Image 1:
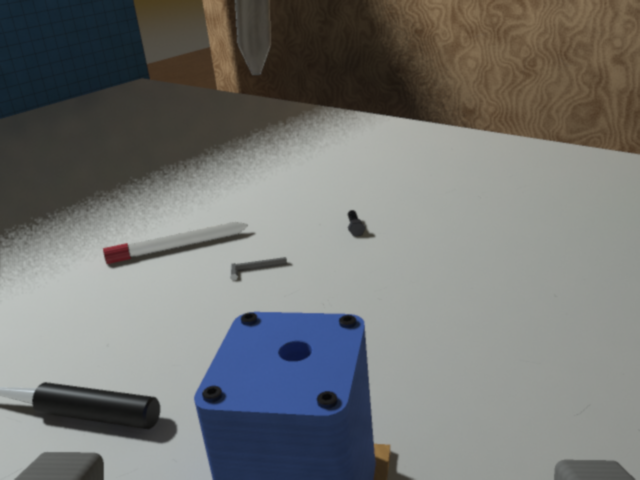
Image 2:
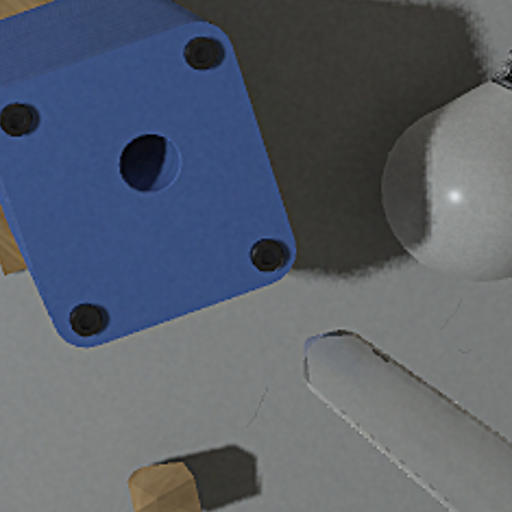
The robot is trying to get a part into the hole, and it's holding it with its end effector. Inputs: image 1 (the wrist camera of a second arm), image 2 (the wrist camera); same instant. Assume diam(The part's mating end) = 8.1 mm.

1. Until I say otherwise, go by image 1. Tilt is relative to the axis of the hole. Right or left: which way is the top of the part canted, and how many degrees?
Right, 5 degrees
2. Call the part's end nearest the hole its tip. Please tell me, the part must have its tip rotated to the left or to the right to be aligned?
To the right.
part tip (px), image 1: [256, 74]
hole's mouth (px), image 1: [295, 350]
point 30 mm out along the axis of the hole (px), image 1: [283, 265]
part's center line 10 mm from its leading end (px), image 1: [253, 32]
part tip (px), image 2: [312, 345]
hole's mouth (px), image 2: [150, 163]
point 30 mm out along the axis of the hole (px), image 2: [195, 213]
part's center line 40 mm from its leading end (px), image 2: [499, 491]
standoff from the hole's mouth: 84.1 mm
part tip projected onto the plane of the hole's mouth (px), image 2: [146, 162]
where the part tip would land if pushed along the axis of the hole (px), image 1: [294, 349]
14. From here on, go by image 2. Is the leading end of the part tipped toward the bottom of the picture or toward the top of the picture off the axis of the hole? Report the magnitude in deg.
down, 3°
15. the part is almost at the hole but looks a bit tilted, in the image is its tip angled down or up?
its tip is angled down.
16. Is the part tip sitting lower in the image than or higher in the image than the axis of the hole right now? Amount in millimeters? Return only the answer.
higher, 0.3 mm
